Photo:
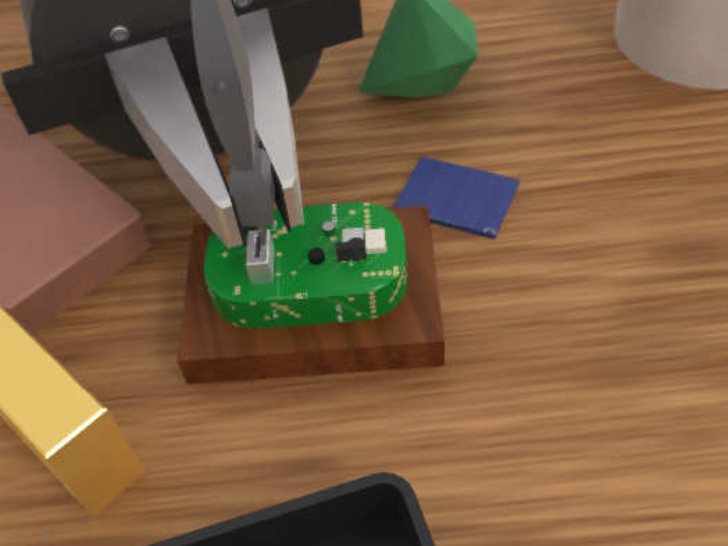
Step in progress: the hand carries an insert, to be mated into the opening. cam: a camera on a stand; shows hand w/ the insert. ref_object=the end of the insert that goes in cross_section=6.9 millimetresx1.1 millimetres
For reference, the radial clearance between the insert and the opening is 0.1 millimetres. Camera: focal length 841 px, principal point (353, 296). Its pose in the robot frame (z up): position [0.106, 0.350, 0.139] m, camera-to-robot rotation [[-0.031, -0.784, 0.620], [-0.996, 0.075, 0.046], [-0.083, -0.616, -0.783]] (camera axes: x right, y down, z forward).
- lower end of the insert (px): (264, 235)
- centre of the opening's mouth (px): (257, 245)
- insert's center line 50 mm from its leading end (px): (221, 56)
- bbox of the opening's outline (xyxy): [254, 235, 260, 256]
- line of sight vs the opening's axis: 43°
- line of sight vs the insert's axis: 46°
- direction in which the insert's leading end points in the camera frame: [0.08, 0.64, 0.76]
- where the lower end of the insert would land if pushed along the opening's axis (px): (267, 250)
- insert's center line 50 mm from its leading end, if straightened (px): (221, 61)
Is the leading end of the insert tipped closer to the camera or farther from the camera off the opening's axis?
closer
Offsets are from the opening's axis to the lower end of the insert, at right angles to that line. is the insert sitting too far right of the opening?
yes
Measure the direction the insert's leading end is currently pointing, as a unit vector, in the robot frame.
[-0.03, 0.00, -1.00]
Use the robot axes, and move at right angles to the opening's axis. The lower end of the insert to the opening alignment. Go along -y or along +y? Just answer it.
+y
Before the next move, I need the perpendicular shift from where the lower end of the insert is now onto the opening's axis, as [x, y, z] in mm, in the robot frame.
[1.7, 2.6, 0.0]
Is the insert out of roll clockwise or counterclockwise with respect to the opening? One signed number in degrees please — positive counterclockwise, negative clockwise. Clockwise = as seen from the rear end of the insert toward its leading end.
-1
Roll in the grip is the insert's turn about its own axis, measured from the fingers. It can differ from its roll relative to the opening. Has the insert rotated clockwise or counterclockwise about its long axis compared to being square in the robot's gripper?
clockwise
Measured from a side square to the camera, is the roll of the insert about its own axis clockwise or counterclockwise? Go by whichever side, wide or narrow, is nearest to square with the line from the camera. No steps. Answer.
clockwise
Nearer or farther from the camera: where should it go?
farther
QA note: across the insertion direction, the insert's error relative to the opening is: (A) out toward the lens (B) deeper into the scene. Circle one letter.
A
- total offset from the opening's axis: 3.1 mm
